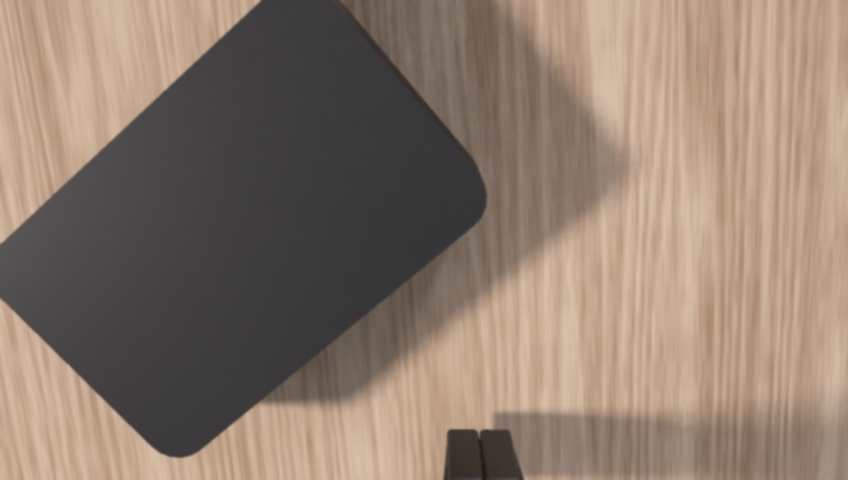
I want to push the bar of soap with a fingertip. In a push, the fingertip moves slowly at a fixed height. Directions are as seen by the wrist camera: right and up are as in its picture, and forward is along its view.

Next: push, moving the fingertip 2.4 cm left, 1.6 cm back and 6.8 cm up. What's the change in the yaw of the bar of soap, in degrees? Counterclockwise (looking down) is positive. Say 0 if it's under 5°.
34
